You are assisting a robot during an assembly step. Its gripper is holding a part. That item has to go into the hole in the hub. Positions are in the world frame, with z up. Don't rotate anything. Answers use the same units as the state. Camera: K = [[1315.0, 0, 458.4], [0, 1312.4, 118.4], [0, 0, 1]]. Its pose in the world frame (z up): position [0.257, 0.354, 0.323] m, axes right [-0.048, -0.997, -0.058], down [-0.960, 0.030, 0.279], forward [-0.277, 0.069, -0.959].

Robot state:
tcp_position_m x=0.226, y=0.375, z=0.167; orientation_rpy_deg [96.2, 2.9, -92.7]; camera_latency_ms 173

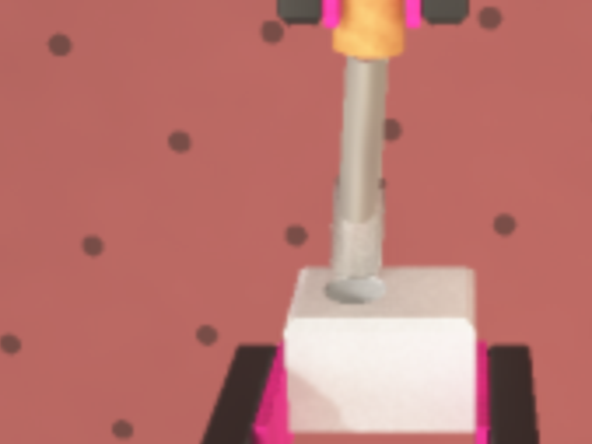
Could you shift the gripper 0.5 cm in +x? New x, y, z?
x=0.231, y=0.375, z=0.167
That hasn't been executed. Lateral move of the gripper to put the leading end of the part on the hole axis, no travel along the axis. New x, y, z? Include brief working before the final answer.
Now at x=0.226, y=0.375, z=0.167
Move by x=0.000, y=0.000, z=0.001
x: 0.226 + 0.000 = 0.226
y: 0.375 + 0.000 = 0.375
z: 0.167 + 0.001 = 0.168
Final answer: x=0.226, y=0.375, z=0.168
